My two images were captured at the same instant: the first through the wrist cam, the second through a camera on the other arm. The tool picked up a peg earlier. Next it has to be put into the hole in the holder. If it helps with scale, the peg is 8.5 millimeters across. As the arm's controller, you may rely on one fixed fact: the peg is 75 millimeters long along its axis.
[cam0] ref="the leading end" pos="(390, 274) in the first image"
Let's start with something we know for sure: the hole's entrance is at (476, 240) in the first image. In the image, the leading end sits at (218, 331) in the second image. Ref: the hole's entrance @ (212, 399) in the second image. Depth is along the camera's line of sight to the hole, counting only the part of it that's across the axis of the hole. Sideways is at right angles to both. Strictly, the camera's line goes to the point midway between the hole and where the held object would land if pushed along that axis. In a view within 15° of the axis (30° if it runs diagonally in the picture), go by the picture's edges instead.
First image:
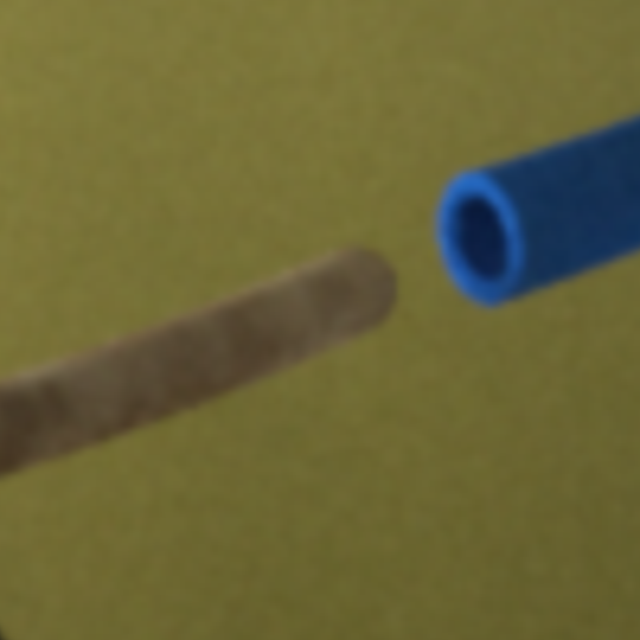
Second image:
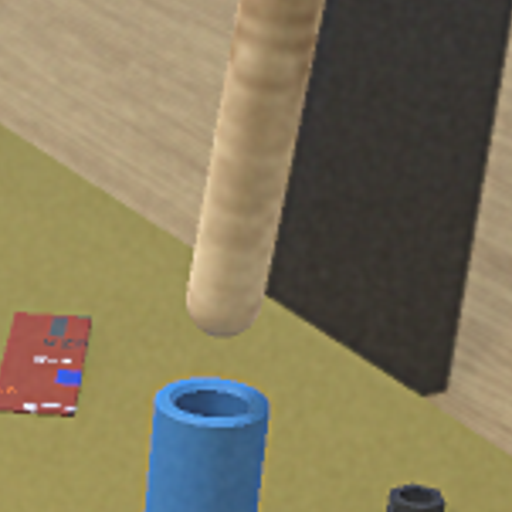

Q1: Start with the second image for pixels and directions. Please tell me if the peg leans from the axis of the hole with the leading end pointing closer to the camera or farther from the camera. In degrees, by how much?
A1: 8.6 degrees farther
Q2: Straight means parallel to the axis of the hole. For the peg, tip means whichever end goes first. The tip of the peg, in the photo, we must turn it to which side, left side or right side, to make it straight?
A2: right
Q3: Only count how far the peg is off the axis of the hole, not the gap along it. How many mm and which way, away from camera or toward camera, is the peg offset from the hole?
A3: 1.7 mm toward the camera.
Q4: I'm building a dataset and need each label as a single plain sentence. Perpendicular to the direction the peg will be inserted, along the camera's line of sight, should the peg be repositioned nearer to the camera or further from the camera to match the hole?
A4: It should be repositioned further from the camera.
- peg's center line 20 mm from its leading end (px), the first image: (194, 358)
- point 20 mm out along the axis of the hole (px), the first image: (292, 296)
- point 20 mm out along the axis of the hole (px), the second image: (230, 230)
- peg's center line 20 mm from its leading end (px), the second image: (249, 166)
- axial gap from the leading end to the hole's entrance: 9.0 mm
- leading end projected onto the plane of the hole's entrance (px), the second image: (210, 405)
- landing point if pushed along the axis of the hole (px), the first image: (469, 249)
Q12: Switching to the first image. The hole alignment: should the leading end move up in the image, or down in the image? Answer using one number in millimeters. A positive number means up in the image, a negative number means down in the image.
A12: +0.6
